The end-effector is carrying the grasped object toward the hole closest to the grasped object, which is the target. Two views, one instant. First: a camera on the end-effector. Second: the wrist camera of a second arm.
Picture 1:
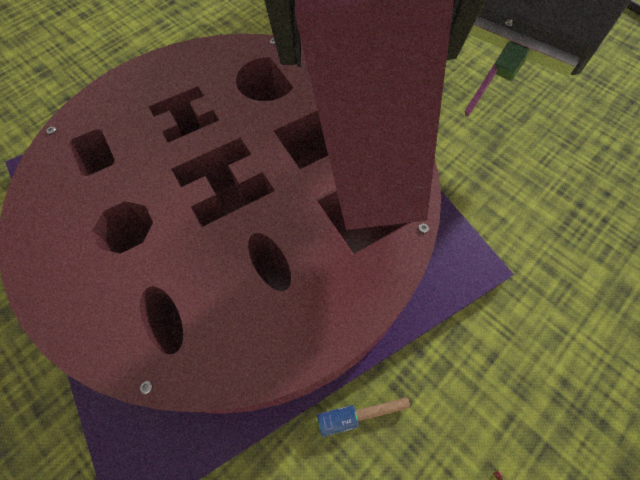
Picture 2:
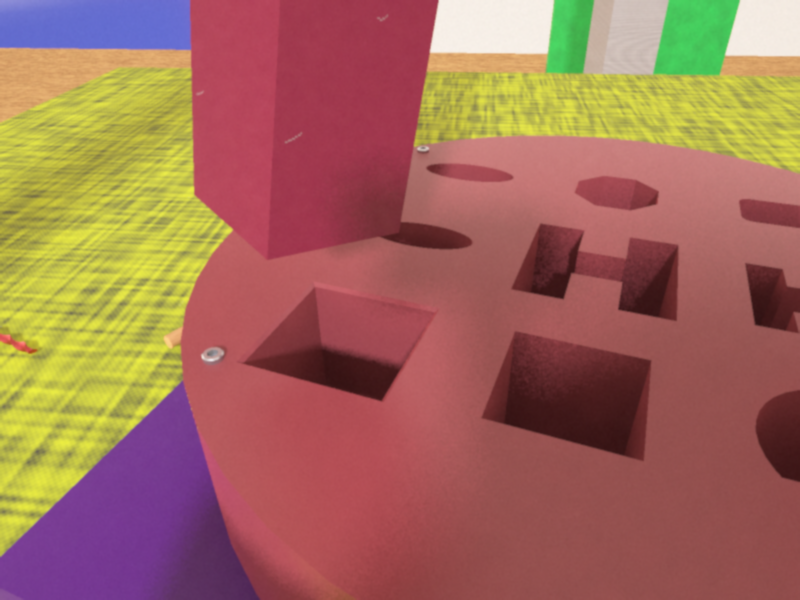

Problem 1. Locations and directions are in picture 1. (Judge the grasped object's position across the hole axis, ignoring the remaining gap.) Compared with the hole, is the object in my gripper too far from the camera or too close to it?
It's too close to the camera.

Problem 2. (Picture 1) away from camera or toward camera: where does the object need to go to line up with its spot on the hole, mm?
away from camera, 8 mm

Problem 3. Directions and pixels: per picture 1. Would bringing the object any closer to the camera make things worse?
Yes

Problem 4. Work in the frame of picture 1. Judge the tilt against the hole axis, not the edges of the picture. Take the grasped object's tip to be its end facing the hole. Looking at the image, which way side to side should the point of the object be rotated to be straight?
Left

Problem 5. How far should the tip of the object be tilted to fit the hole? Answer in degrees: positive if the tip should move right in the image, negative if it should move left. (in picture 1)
-10.2°

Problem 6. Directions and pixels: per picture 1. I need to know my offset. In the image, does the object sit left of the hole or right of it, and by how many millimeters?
Right of it, 7 mm

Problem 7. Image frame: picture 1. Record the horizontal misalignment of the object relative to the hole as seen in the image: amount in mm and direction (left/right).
7 mm right

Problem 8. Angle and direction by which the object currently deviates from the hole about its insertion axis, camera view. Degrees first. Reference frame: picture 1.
28.7° clockwise

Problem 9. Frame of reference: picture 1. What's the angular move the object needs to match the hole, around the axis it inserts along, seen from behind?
28.7 degrees counterclockwise

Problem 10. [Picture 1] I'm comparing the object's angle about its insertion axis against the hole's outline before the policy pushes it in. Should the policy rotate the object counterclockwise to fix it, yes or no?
Yes.
